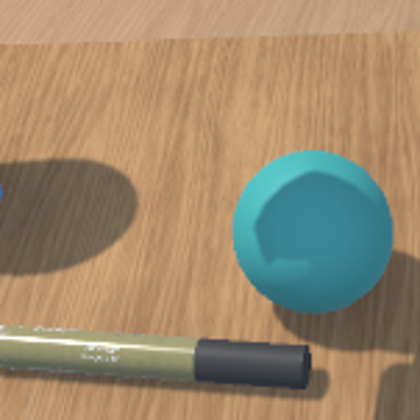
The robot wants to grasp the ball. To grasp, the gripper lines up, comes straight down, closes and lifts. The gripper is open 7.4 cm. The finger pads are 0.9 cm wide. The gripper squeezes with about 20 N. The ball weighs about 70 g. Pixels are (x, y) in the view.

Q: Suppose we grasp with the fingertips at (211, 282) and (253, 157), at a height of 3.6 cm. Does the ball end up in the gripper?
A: No.
